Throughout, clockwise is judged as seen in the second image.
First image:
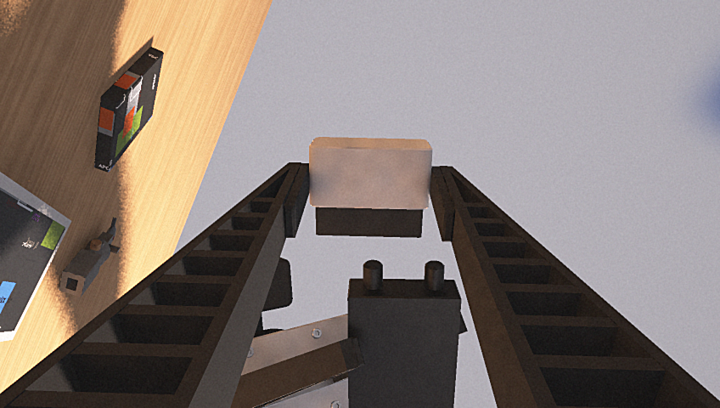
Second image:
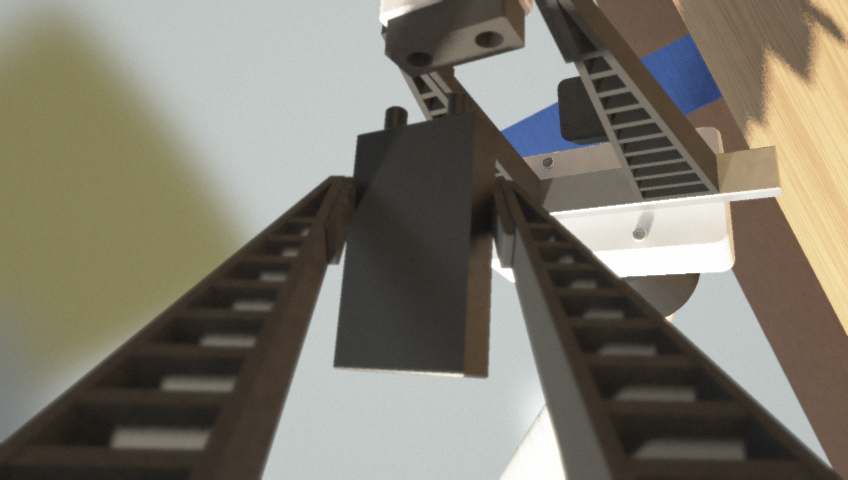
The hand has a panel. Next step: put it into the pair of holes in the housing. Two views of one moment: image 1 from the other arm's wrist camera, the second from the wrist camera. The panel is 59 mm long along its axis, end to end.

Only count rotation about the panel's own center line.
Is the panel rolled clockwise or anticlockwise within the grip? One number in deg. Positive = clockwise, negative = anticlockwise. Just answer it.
-31
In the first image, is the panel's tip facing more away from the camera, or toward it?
toward
